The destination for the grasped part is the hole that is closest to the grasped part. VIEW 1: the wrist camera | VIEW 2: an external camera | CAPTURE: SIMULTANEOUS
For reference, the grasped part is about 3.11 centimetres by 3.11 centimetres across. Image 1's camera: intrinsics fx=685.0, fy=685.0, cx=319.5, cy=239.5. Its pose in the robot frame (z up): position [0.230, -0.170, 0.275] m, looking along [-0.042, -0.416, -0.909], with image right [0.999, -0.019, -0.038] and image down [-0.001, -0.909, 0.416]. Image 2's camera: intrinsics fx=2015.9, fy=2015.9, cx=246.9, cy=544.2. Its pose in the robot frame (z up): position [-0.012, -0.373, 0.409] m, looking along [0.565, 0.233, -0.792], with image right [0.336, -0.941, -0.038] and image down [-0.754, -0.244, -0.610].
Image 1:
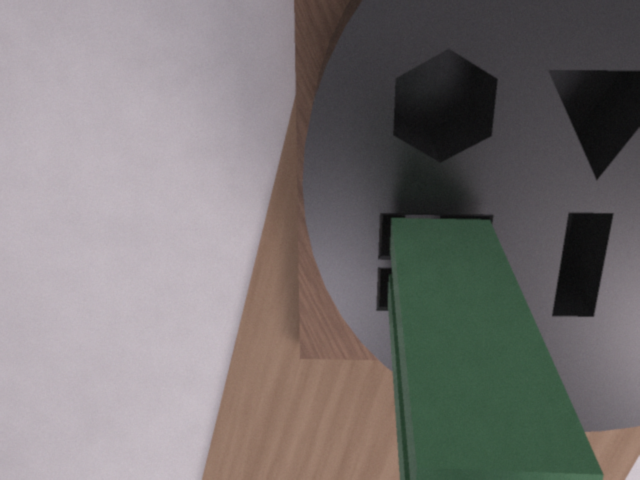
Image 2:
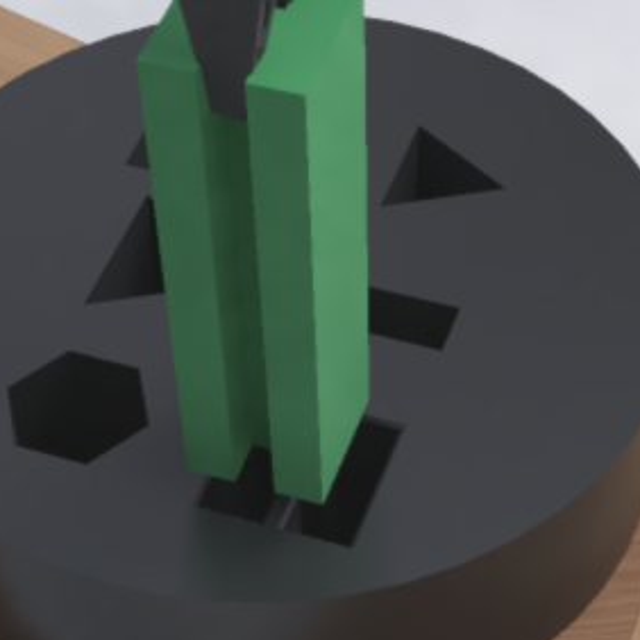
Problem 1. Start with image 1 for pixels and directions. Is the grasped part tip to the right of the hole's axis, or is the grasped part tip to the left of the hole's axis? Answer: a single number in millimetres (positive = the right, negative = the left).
2
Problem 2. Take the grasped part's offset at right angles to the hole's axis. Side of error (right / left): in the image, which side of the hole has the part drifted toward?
Right
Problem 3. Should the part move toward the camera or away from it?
away
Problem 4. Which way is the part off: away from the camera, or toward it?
toward
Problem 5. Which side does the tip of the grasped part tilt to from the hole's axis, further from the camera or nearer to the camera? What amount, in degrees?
Further, 1°
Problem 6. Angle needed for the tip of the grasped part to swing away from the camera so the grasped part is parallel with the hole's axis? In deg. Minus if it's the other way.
-1
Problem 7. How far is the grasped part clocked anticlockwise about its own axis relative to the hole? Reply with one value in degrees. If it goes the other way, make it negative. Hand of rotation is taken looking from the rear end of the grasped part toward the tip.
0
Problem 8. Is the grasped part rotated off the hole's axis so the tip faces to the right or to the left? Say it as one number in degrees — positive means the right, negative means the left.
1
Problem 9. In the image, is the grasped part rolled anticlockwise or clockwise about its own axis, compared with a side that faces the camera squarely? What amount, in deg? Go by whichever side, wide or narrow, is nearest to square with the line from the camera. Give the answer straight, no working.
Clockwise, 15°
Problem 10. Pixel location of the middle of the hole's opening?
(432, 264)
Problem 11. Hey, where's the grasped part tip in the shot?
(437, 262)
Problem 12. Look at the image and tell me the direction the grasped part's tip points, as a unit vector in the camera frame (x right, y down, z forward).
[0.06, -0.40, 0.91]
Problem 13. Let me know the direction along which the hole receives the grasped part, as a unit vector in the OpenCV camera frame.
[0.04, -0.42, 0.91]
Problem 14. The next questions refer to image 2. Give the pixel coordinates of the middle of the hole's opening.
(299, 464)
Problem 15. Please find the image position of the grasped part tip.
(279, 434)
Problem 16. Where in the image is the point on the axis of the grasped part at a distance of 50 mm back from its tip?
(268, 273)
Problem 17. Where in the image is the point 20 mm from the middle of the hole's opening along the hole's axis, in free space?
(298, 404)
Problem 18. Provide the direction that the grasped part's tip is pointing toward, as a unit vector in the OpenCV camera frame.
[0.06, 0.60, 0.80]
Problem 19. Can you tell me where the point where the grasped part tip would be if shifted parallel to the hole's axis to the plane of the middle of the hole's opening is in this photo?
(280, 458)
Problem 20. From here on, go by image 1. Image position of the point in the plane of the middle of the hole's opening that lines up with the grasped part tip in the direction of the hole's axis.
(434, 251)
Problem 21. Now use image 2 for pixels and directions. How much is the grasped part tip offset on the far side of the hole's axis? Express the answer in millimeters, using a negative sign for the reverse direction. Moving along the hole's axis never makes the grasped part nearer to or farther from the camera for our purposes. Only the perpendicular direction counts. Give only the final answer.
2
